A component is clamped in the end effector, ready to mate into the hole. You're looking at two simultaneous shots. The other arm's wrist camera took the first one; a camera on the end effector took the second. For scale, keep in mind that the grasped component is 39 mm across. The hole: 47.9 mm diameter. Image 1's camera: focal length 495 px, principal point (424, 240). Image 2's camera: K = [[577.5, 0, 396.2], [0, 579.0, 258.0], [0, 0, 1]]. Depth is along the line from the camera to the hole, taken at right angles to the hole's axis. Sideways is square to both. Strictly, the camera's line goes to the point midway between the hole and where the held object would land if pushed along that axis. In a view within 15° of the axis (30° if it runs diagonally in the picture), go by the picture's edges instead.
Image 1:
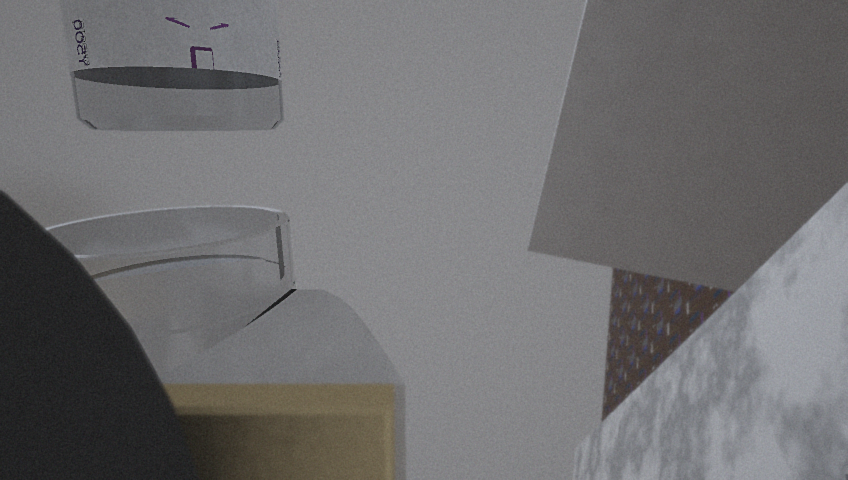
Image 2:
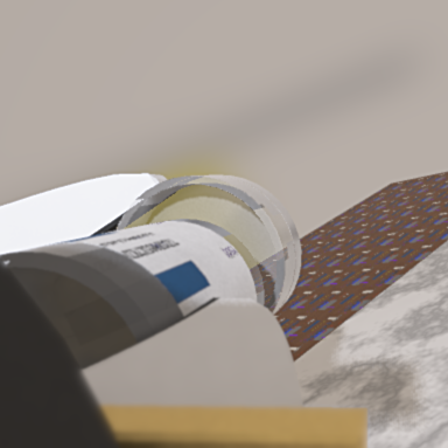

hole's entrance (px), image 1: (164, 225)
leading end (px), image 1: (189, 129)
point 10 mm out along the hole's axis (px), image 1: (157, 178)
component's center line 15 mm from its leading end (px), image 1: (181, 54)
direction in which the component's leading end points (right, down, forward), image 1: [0.01, 0.98, 0.20]
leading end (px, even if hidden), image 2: (192, 292)
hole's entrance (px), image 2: (197, 265)
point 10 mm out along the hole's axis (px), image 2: (183, 271)
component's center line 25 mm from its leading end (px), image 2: (151, 314)
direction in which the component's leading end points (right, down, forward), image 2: [0.01, -0.14, 0.99]
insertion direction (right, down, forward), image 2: [0.05, -0.15, 0.99]
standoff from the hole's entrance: 1.99 cm
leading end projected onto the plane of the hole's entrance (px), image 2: (219, 277)
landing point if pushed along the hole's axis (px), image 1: (201, 221)

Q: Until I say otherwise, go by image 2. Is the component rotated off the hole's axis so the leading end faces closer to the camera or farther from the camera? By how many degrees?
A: 2 degrees farther

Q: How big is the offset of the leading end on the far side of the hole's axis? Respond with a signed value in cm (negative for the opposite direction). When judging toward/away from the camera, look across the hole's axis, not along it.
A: -0.41

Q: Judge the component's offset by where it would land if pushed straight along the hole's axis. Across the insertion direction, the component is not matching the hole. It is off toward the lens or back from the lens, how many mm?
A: Toward the lens, 4.1 mm.
